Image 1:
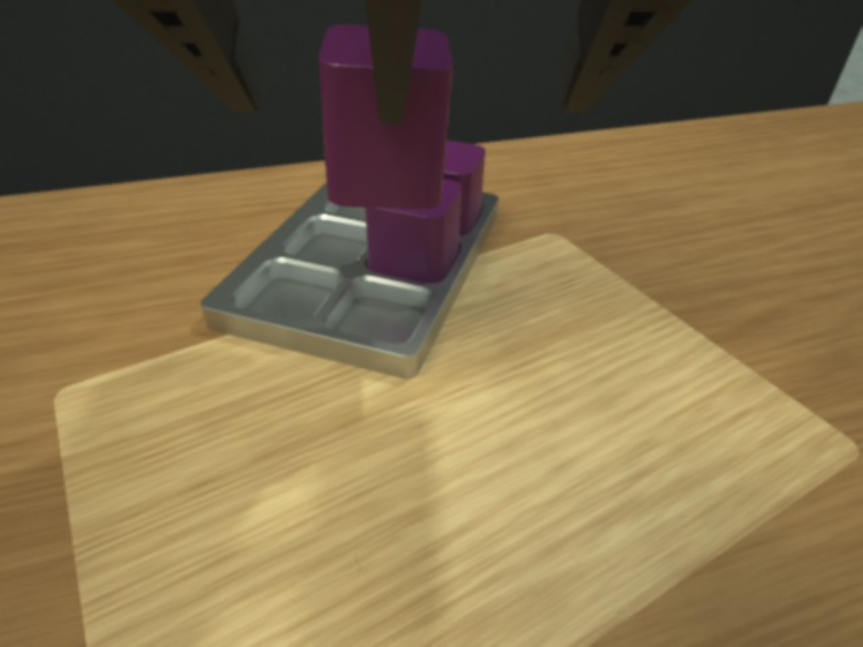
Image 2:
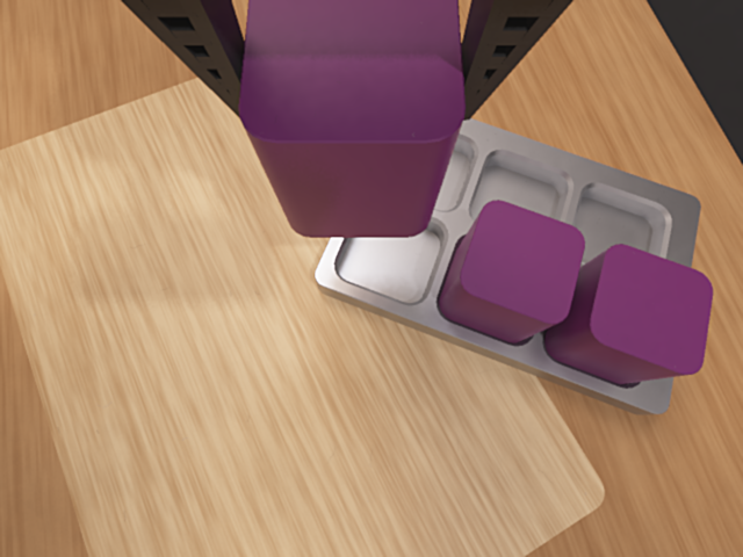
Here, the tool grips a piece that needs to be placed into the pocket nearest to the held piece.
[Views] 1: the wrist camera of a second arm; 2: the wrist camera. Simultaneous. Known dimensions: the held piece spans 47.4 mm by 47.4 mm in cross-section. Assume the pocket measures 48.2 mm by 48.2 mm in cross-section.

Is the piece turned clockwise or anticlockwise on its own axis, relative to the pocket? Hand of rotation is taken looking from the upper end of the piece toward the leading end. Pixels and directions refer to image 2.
Anticlockwise
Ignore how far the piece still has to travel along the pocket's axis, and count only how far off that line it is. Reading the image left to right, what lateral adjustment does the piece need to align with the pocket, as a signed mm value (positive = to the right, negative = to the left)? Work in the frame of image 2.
+18 mm
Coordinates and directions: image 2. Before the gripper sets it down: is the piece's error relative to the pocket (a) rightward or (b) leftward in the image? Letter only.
b
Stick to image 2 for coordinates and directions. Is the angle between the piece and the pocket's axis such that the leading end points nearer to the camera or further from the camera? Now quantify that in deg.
Further, 3°
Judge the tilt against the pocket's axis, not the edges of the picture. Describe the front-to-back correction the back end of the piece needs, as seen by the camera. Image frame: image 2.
Leaning away from the camera
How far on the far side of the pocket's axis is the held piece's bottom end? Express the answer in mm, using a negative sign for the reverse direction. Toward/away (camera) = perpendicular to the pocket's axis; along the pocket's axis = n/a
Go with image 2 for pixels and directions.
-8
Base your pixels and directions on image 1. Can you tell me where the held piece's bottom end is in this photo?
(385, 180)
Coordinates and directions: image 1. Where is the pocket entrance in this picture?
(379, 307)
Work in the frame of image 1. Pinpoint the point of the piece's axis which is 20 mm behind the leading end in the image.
(385, 136)
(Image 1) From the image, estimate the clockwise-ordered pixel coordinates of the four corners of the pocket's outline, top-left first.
(357, 275), (434, 291), (405, 344), (319, 324)
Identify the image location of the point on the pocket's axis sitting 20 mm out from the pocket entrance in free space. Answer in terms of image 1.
(378, 277)
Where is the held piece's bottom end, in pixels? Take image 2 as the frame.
(359, 172)
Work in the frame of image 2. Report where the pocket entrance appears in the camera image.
(392, 249)
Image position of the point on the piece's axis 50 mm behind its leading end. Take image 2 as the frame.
(353, 64)
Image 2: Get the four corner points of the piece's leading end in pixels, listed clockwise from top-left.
(292, 112), (427, 112), (432, 238), (285, 238)
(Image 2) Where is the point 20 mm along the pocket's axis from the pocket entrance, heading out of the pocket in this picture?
(395, 233)
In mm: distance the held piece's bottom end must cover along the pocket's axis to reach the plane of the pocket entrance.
85 mm
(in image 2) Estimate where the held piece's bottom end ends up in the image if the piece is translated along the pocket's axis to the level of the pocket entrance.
(356, 259)
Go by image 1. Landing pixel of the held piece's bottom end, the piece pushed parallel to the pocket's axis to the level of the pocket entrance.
(390, 328)
